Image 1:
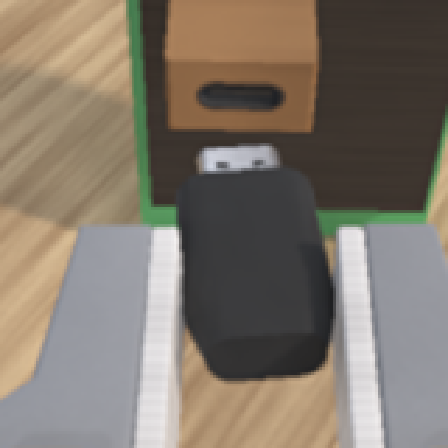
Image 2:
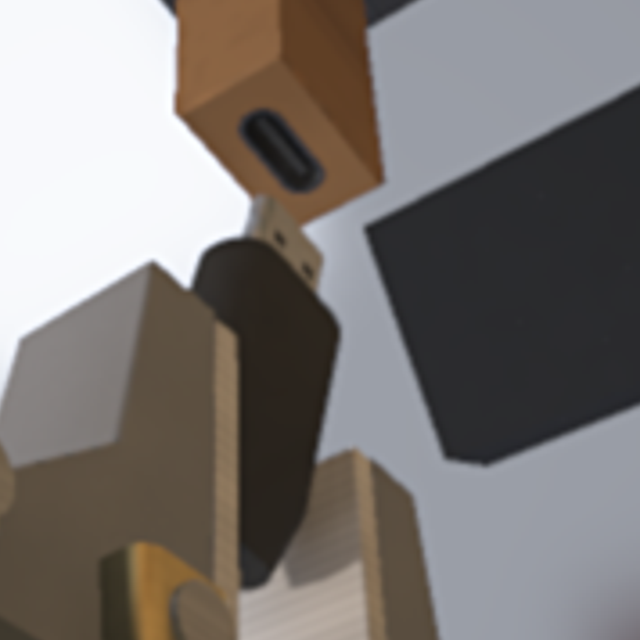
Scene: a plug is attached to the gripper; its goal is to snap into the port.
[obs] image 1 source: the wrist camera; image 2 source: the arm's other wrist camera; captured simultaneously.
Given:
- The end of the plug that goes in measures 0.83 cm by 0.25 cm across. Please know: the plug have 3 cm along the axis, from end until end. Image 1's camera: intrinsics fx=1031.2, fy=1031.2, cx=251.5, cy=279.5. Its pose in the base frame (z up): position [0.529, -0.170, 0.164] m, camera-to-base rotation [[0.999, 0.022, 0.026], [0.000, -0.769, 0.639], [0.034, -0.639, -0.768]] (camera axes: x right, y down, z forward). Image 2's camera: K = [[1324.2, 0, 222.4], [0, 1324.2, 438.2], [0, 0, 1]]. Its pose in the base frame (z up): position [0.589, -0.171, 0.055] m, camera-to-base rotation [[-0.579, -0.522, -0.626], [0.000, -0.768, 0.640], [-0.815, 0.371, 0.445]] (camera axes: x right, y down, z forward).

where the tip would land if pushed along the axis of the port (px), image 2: (284, 154)
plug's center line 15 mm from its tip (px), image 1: (250, 245)

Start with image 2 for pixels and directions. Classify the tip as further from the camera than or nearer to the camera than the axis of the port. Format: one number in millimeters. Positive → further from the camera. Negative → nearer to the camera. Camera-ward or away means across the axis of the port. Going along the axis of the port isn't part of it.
0.2
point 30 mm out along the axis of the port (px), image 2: (295, 432)
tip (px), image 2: (288, 230)
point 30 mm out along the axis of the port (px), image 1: (238, 313)
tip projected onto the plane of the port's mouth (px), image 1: (238, 97)
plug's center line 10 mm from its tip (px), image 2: (264, 324)
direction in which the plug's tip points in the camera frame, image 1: [-0.09, -0.64, 0.77]
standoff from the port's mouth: 9.4 mm
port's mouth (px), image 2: (282, 152)
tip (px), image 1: (237, 156)
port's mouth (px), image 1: (240, 96)
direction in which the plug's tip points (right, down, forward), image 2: [0.20, -0.78, 0.60]
